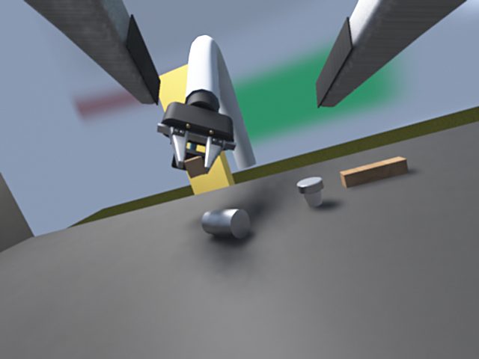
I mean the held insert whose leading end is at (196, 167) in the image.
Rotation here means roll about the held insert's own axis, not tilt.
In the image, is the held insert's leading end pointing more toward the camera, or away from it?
toward
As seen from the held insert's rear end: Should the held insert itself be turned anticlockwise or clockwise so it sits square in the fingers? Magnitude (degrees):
anticlockwise, 32°
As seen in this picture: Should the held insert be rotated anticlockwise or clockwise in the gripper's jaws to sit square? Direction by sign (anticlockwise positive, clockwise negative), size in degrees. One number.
-32
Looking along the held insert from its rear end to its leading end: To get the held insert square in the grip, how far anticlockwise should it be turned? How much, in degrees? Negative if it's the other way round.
32
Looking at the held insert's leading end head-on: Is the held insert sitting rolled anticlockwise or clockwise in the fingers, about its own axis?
anticlockwise
